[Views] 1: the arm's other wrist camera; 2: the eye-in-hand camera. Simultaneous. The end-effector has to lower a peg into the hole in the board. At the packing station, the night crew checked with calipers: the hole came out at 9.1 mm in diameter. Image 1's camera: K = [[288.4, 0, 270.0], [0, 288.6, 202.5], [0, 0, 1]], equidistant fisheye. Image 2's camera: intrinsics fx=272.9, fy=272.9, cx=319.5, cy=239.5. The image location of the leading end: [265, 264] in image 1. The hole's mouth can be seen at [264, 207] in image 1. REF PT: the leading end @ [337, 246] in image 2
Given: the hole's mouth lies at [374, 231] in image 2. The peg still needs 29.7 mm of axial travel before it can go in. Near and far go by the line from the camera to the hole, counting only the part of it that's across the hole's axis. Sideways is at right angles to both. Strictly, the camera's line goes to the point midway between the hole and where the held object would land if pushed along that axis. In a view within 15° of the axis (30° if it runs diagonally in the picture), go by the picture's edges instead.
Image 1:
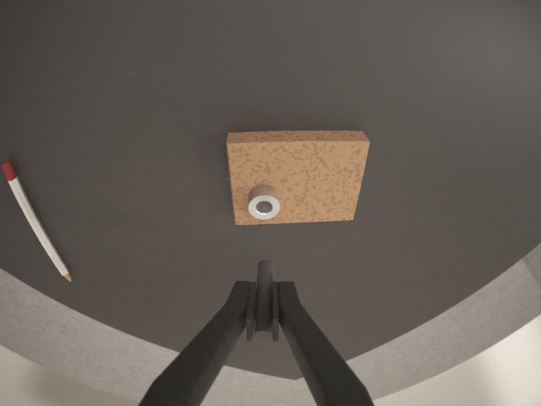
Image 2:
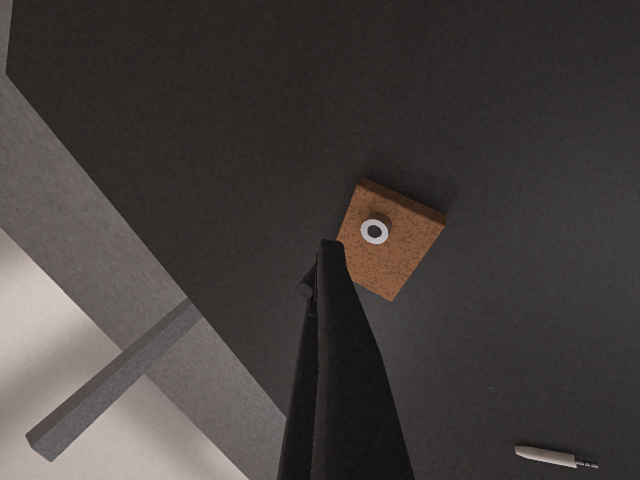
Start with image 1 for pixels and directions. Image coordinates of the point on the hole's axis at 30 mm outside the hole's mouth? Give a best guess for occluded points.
[266, 248]
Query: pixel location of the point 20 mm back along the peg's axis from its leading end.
[264, 297]
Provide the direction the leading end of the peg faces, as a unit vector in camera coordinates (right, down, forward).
[0.01, -0.64, 0.77]
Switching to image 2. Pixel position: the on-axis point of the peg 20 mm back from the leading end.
[322, 266]
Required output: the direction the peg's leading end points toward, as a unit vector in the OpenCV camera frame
[0.42, -0.47, 0.78]
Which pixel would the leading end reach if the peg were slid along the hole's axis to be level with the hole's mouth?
[355, 221]
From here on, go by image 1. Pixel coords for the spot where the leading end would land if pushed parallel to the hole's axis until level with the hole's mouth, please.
[263, 225]
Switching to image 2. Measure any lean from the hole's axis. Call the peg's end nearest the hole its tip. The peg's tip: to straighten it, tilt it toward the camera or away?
Toward, by 4°.
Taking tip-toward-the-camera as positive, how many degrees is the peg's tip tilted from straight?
-4 degrees
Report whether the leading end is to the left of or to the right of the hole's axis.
left
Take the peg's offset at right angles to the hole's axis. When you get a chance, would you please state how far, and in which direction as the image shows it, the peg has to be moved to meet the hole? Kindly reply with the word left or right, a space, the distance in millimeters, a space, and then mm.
right 13.2 mm
